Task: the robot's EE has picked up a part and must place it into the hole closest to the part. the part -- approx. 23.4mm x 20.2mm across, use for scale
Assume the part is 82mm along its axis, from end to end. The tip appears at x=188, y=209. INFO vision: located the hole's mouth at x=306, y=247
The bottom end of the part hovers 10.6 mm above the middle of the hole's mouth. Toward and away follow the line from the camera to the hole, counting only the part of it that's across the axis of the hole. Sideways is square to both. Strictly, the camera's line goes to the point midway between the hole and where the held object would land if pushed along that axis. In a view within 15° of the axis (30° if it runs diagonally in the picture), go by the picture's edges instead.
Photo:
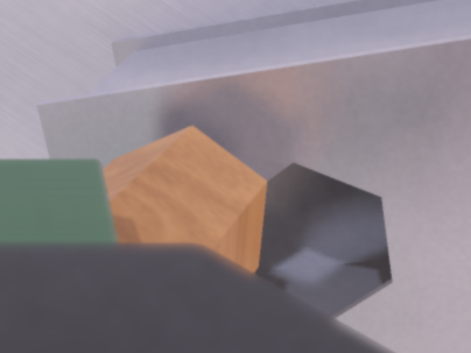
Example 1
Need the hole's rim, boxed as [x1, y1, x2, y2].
[224, 166, 391, 324]

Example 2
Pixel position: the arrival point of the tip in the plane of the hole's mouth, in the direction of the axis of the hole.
x=207, y=181

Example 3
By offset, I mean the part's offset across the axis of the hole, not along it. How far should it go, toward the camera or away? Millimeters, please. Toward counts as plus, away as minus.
-2.0 mm

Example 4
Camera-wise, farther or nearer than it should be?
Nearer

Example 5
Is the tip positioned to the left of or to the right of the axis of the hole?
Left

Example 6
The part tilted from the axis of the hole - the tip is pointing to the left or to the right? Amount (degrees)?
Right, 4°

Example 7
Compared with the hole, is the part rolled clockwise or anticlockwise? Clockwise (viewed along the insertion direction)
Clockwise

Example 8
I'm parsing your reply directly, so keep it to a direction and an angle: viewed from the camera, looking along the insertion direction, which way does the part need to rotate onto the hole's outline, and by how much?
counterclockwise 14°

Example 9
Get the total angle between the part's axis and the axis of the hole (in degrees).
4°
